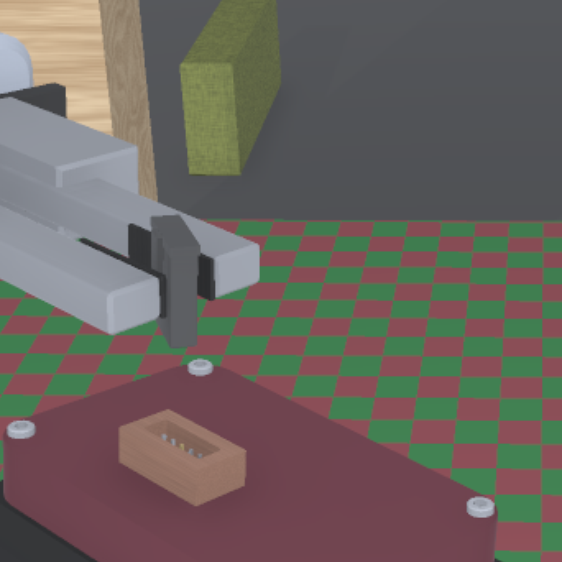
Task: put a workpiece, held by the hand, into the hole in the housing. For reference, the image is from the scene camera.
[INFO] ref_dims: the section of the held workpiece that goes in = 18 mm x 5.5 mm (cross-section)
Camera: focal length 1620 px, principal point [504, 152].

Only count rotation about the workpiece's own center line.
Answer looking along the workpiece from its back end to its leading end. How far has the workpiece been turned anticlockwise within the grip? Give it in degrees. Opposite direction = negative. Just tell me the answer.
-27

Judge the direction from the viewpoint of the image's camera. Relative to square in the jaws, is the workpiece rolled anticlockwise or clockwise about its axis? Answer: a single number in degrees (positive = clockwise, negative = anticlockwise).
27
